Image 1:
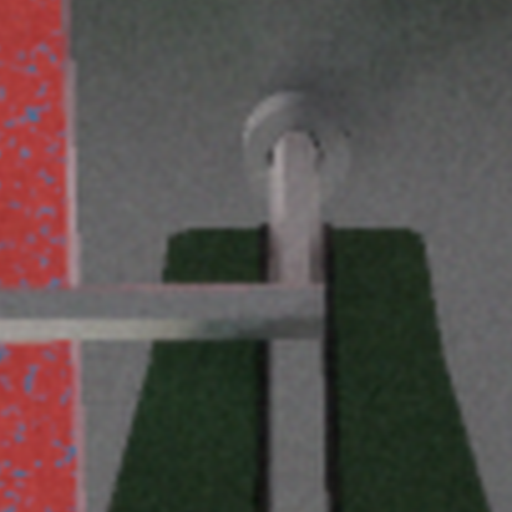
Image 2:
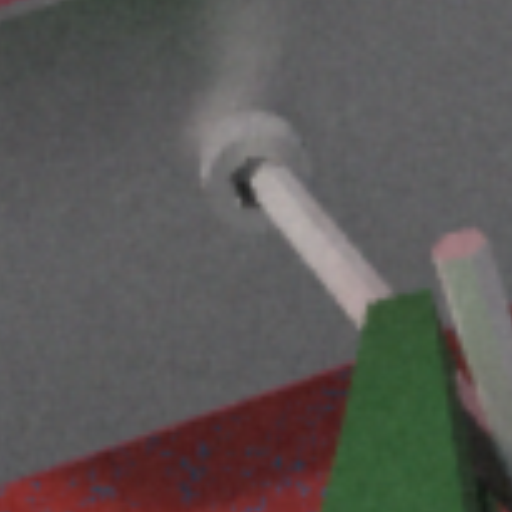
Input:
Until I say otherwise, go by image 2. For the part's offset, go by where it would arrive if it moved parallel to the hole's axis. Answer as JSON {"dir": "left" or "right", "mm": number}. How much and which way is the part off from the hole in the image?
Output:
{"dir": "right", "mm": 0.8}
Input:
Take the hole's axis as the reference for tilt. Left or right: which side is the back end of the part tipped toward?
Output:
Right
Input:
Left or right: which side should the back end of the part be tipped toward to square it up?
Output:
Left
